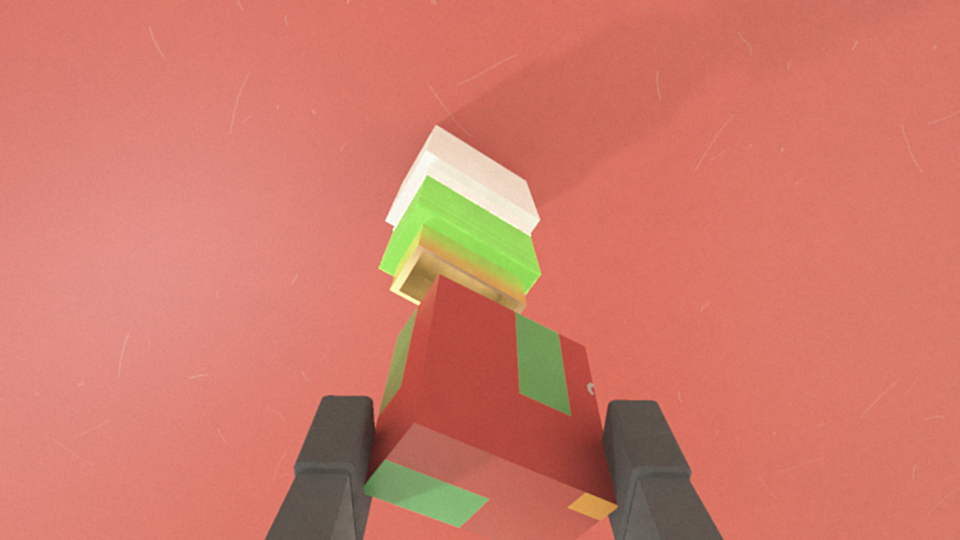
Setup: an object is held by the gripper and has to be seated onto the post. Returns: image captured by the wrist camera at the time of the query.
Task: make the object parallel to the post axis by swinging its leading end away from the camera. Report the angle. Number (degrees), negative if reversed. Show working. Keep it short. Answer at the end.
Leading end at (491, 340)
30 mm back along its center line: (489, 472)
If it were straight, that would be at (498, 452)
The difference has a component of 21.9 px away from the camera
At about 5.07 px/mm, that's 21.9 / 5.07 = 4.3 mm
Its rear end leans asin(4.3 / 30) = 8° that way, so its leading end points toward the camera
Answer: 8

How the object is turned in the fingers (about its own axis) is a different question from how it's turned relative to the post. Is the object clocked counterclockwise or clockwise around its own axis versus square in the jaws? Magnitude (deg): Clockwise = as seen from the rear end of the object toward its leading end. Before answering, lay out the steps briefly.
Across its leading end, its midline runs from (417, 305) to (559, 372)
Square in the fingers, that would run from (409, 336) to (574, 343)
So it's rolled about 29° clockwise
Answer: 29° clockwise

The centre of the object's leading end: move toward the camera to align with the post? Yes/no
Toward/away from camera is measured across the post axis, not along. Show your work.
Leading end at (491, 340), post at (459, 297)
Gap along the axis ≈ 15.8 mm
Pushed straight on, it lands at (489, 302)
Its miss has a component of 4.8 px away from the camera
Scale that way ≈ 3.9 px/mm
Offset = 4.8 / 3.9 = 1.2 mm
Answer: yes

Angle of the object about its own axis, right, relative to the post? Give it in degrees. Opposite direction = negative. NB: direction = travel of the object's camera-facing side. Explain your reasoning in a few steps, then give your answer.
Across its leading end, its midline runs from (417, 305) to (559, 372)
Matched to the post, that would run from (418, 304) to (558, 373)
So it's rolled about 1° left
Answer: -1

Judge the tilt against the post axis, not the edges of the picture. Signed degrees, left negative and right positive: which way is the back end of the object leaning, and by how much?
-2°

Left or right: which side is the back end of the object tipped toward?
Left

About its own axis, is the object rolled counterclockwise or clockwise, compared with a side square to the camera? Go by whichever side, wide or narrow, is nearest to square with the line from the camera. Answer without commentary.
clockwise
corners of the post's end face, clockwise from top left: (418, 244), (526, 305), (496, 345), (390, 290)
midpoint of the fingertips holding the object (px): (489, 436)
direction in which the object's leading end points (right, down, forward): [0.03, -0.55, 0.84]
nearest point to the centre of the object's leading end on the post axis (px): (457, 335)
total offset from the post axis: 6.9 mm
